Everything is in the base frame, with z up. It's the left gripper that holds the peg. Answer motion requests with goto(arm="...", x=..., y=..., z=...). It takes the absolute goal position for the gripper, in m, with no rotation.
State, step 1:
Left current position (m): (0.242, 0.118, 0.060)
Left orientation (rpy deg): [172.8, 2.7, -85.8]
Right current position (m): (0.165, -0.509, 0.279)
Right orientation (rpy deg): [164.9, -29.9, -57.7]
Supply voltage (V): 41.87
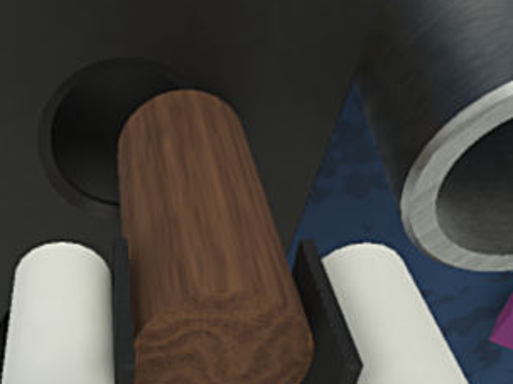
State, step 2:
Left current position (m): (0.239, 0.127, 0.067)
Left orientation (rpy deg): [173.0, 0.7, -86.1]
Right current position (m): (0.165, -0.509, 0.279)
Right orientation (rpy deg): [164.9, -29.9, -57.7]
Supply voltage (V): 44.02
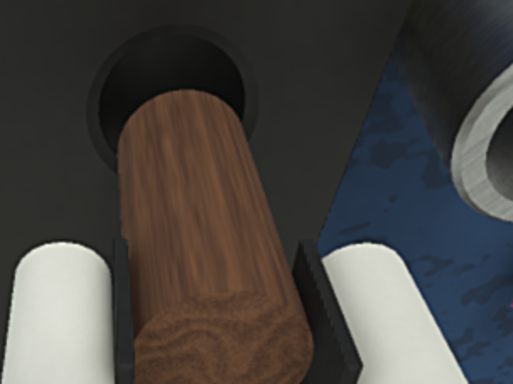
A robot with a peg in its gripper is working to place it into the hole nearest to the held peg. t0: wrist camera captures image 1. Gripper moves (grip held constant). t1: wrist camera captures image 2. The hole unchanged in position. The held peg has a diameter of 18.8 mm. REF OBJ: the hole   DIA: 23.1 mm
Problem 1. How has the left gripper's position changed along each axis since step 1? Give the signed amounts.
(-0.003, 0.009, 0.007)
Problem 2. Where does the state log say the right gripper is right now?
(0.165, -0.509, 0.279)
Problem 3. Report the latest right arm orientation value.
[164.9, -29.9, -57.7]
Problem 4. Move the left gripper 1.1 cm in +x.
goto(arm="left", x=0.250, y=0.127, z=0.067)
